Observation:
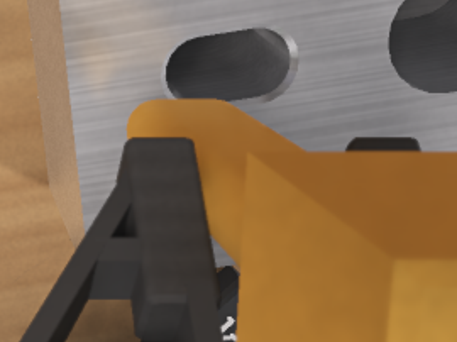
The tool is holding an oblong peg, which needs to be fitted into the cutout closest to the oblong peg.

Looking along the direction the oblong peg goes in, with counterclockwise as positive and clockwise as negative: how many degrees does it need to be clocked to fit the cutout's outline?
9°

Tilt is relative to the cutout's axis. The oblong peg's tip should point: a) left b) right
a

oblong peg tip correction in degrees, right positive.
-3

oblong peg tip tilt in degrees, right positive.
3

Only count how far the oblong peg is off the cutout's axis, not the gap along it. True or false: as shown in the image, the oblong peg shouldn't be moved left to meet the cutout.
True

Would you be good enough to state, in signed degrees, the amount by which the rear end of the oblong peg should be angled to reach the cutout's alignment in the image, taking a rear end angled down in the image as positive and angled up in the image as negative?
+8°

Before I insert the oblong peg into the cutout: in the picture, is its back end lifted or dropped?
Lifted

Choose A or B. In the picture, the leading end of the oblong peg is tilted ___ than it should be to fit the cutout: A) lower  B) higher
A

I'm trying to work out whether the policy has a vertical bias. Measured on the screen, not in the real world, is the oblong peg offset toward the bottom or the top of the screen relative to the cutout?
Bottom

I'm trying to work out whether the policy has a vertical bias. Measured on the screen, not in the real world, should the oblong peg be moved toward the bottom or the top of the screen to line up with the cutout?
Top
